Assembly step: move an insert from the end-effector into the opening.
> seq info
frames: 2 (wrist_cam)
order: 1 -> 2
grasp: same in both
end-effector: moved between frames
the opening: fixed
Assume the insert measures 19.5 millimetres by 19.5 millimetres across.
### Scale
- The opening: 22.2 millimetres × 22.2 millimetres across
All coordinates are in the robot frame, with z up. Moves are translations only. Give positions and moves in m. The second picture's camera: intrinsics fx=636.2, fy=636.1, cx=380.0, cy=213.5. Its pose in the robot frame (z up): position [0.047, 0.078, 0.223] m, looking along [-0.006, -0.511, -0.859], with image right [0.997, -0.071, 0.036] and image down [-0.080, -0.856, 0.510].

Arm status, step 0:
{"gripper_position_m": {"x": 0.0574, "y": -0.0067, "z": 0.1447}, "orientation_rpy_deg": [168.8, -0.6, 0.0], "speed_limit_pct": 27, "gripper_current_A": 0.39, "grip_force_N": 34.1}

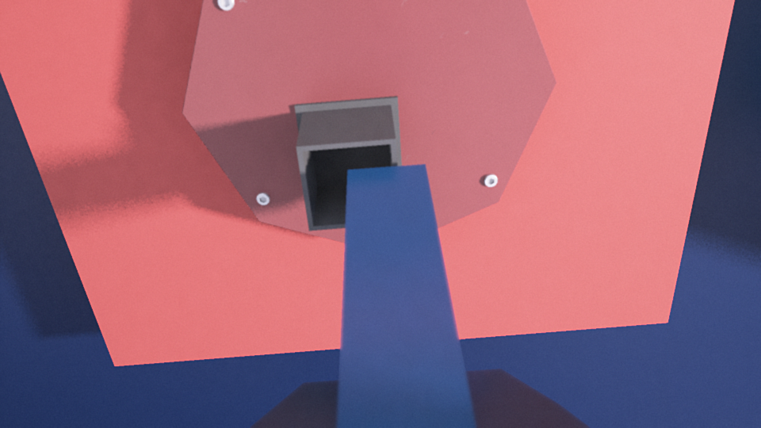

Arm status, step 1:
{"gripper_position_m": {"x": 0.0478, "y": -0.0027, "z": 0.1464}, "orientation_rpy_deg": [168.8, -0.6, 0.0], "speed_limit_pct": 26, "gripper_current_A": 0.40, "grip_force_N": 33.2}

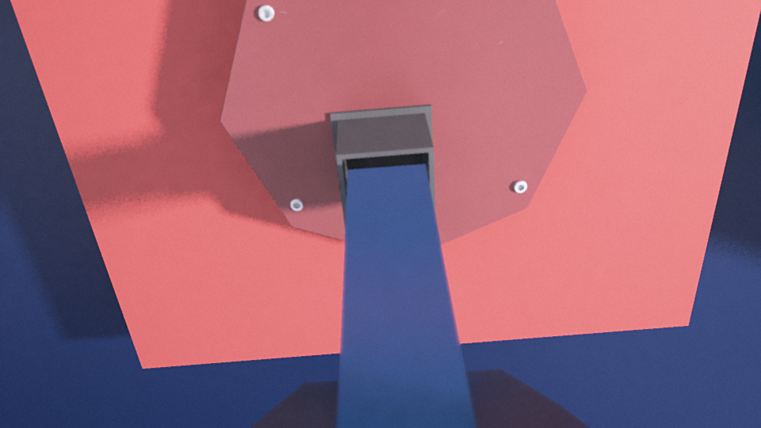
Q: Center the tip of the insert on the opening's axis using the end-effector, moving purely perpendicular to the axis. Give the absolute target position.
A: {"x": 0.0477, "y": -0.0032, "z": 0.1464}
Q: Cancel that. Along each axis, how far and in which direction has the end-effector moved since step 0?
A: {"x": -0.0096, "y": 0.0040, "z": 0.0017}
